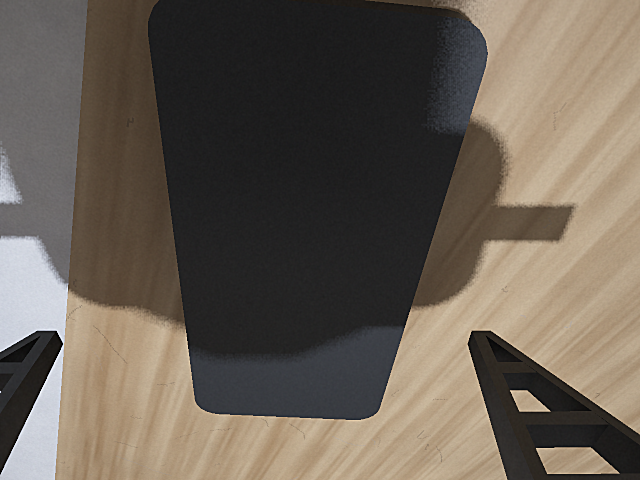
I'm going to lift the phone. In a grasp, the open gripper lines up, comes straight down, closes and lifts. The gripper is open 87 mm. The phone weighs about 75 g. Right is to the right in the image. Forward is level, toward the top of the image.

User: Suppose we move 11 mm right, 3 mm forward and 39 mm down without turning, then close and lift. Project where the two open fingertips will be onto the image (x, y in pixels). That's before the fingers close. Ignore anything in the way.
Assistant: [157, 221] and [471, 222]

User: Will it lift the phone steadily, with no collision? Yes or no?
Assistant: Yes
